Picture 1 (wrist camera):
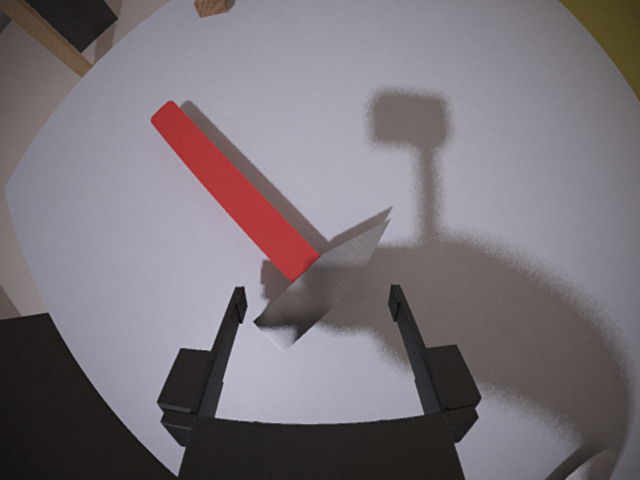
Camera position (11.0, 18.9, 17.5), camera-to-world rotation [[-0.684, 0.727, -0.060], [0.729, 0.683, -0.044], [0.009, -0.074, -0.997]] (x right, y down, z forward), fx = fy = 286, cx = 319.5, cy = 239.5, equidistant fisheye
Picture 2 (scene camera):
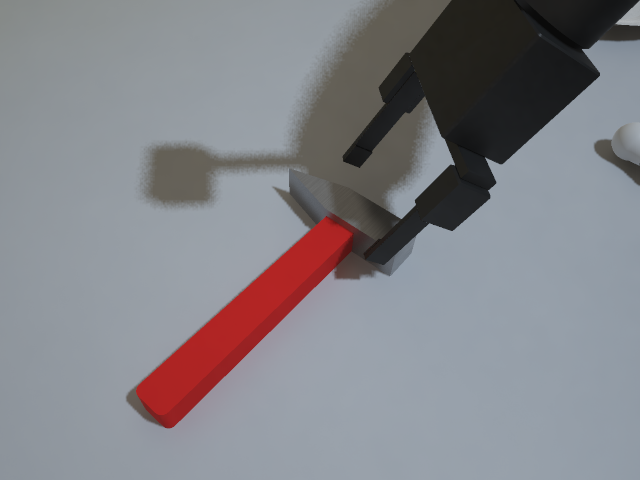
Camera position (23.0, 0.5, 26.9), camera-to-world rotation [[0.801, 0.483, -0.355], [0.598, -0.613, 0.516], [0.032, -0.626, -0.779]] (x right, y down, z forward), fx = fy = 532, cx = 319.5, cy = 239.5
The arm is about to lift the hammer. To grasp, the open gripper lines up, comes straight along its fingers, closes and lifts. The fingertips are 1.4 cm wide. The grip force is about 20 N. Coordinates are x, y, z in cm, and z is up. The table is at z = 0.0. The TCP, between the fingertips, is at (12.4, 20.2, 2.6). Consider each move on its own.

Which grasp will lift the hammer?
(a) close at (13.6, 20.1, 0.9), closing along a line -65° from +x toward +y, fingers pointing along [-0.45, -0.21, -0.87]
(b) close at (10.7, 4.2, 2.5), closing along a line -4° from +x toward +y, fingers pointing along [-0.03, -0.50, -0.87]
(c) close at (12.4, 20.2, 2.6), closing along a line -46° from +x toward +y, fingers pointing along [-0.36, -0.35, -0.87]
(a)

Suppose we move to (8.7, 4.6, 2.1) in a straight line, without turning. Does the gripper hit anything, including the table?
Yes
